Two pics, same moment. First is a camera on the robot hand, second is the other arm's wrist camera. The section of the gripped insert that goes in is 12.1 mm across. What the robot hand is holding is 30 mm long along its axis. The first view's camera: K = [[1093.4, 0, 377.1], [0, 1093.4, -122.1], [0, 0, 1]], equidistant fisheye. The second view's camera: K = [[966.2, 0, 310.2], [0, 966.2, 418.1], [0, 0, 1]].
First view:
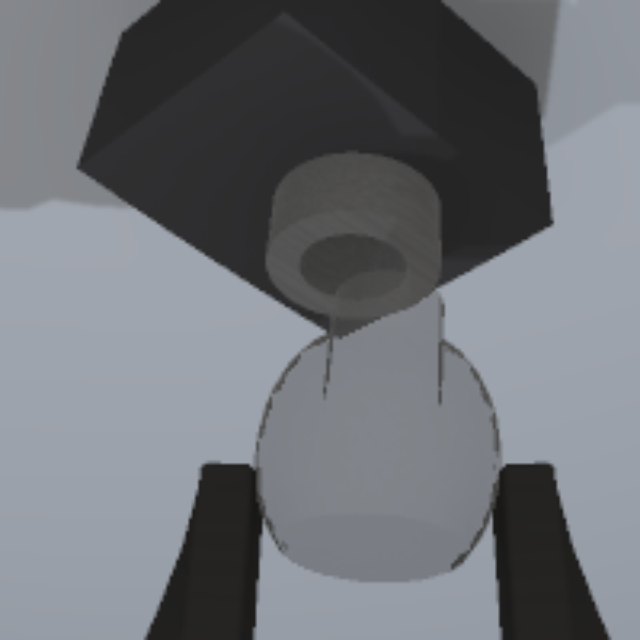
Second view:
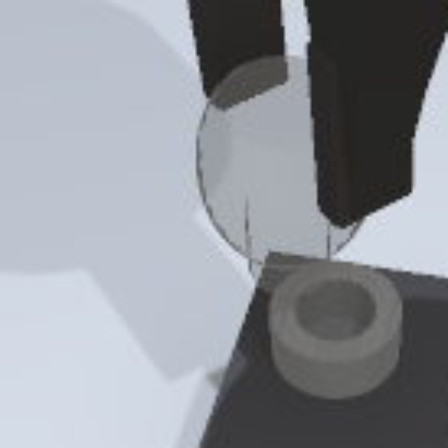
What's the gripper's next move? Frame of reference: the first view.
Shift the gripped insert 4.2 mm left and 5.3 mm to the far side. Then guide it straight in.
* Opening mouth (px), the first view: [353, 268]
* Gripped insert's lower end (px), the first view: [388, 301]
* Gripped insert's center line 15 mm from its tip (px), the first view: [381, 418]
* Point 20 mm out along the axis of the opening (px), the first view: [344, 411]
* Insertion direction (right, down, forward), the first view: [0.03, -0.52, 0.86]
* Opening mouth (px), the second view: [335, 309]
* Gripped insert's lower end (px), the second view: [289, 267]
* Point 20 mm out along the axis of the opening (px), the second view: [333, 213]
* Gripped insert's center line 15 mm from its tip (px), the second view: [287, 191]
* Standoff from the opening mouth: 8.7 mm
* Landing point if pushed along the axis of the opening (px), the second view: [292, 306]
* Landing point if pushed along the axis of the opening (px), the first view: [390, 241]
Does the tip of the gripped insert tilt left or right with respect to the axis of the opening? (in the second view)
Left
